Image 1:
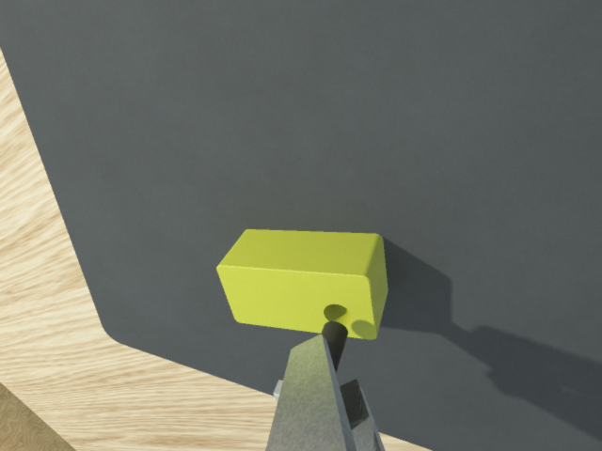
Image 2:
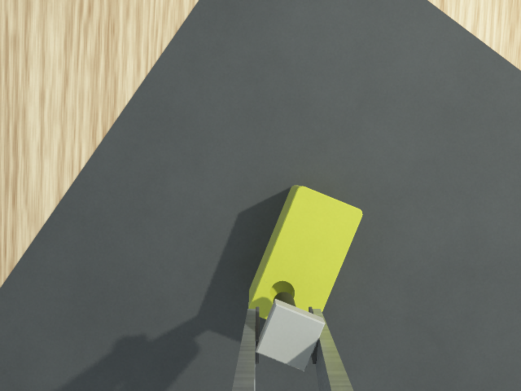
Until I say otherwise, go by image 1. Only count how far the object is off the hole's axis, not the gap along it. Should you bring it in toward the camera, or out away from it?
Out away from it
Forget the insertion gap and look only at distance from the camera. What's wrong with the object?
Too close to the camera.
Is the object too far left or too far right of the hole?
right
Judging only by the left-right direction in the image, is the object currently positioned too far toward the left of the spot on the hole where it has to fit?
No
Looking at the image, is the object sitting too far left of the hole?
No
